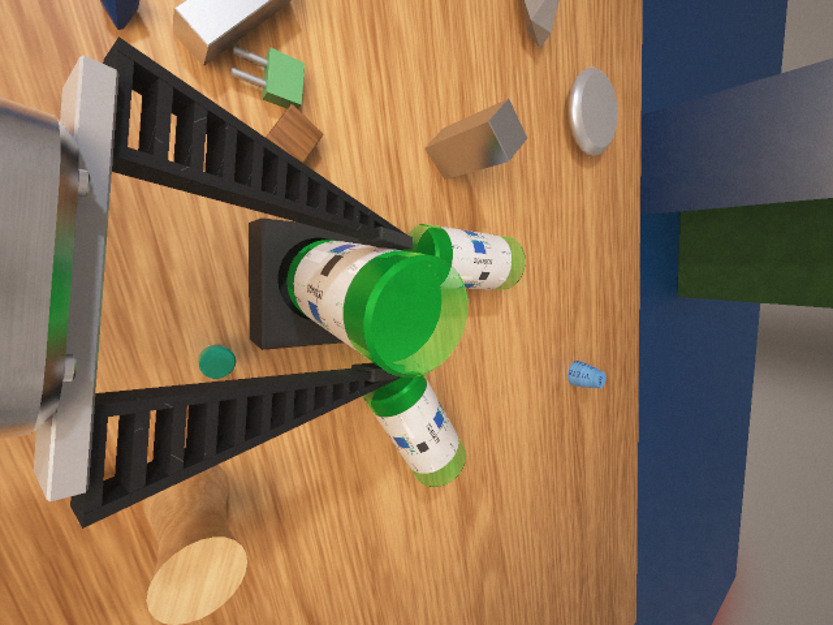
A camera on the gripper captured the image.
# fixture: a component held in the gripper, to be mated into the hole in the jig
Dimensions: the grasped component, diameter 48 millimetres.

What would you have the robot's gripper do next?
Tilt the component's back end 6° toward the top of the picture, pivoting on its leading end. Move the component 2 mm to the near side. Then push it straight in.
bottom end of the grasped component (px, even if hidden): (327, 280)
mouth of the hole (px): (321, 279)
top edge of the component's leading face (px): (333, 243)
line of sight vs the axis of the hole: 21°
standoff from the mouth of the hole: 7 mm
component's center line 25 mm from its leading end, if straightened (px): (345, 282)
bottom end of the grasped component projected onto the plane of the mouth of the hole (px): (323, 280)
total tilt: 6°
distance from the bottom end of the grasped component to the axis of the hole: 2 mm
